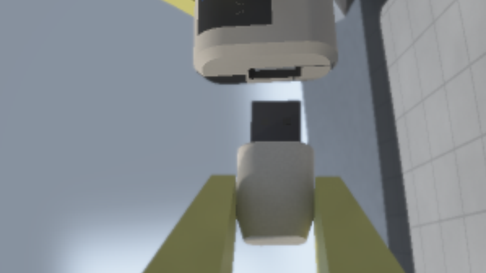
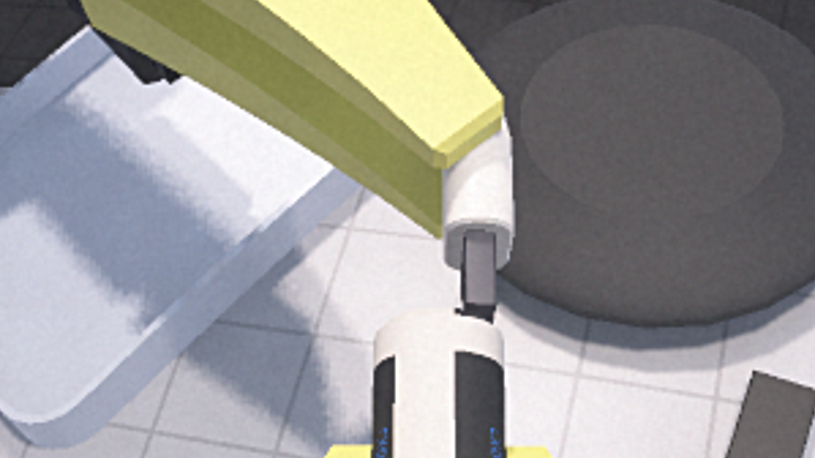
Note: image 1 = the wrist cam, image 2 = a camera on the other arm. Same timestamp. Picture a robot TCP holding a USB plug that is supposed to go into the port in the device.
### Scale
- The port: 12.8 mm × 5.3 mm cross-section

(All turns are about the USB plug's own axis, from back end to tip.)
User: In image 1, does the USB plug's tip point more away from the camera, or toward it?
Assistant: away
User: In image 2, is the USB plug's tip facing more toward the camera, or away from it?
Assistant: toward
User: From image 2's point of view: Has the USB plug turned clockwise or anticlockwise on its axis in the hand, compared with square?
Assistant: clockwise
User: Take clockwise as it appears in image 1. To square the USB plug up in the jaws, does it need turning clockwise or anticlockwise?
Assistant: clockwise
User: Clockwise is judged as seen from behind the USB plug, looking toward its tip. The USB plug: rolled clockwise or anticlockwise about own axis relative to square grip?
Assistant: anticlockwise
